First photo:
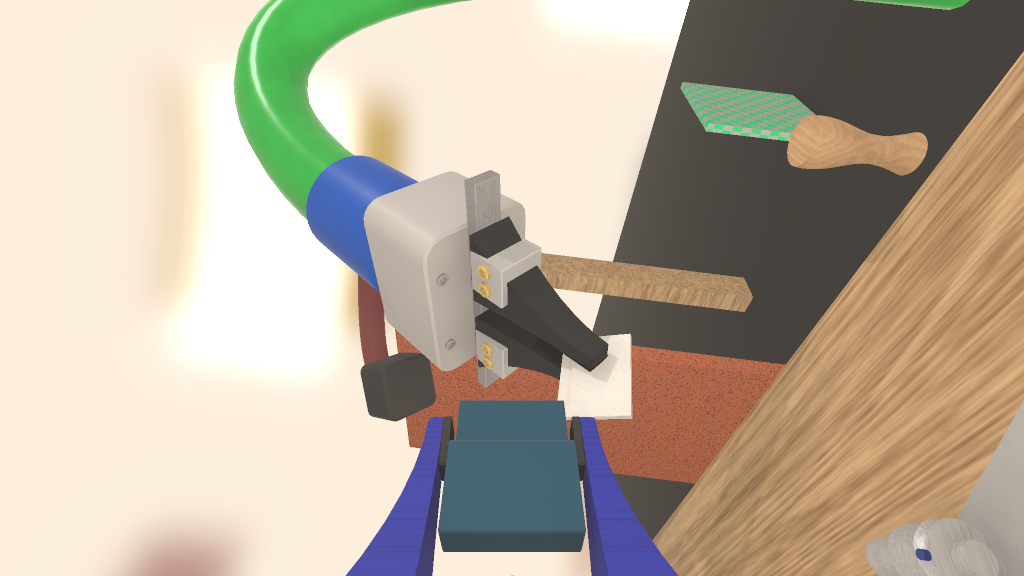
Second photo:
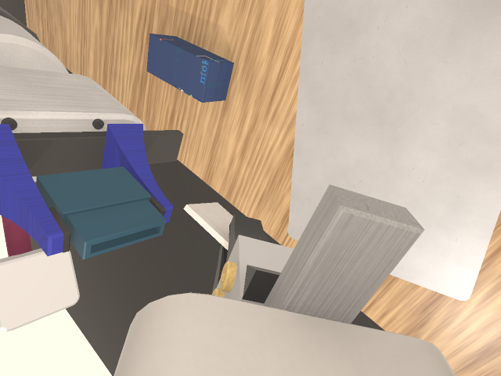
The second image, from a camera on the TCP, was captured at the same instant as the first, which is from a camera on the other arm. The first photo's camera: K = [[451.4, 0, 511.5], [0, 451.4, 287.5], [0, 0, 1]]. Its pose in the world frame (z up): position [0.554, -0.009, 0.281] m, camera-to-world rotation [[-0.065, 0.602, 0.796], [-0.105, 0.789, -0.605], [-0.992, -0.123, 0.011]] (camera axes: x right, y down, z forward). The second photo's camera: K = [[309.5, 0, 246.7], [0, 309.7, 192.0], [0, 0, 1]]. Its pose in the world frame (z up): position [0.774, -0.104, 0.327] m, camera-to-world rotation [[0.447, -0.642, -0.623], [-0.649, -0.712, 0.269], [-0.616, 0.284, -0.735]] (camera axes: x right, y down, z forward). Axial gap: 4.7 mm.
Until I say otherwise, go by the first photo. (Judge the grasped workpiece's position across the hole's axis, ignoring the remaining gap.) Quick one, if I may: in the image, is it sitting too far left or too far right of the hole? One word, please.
right
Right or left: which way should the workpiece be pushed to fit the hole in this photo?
It should be pushed to the left.
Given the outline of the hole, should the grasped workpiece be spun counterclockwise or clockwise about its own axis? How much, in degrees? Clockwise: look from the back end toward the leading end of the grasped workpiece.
20° counterclockwise
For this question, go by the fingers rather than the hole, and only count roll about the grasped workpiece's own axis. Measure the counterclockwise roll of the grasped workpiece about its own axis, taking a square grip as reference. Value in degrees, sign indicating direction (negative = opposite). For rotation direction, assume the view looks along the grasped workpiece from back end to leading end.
-19
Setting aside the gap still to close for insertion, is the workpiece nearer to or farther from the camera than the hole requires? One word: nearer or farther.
farther
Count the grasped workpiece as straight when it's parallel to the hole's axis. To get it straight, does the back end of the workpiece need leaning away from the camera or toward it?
Away from the camera
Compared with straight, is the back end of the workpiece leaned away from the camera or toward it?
Toward the camera
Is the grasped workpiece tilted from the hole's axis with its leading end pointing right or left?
left
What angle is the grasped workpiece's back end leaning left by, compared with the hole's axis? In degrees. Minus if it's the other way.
-11
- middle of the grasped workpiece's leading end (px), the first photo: (592, 418)
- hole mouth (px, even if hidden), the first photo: (511, 407)
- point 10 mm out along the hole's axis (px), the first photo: (511, 380)
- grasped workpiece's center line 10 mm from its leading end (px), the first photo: (594, 390)
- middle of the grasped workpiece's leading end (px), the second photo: (201, 205)
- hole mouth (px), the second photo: (128, 238)
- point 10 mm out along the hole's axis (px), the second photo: (143, 257)
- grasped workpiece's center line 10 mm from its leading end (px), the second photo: (220, 221)
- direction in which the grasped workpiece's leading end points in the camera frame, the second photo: [-0.74, -0.62, 0.28]
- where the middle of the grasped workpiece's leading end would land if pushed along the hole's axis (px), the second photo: (194, 198)
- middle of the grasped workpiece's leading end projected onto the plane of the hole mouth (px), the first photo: (595, 431)
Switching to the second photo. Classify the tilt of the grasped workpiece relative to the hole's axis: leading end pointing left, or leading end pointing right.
left
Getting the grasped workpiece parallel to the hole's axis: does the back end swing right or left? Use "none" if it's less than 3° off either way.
none
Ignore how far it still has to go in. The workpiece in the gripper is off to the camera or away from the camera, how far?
Away from the camera, 8 mm.
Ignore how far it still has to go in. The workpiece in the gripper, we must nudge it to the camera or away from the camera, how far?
To the camera, 8 mm.
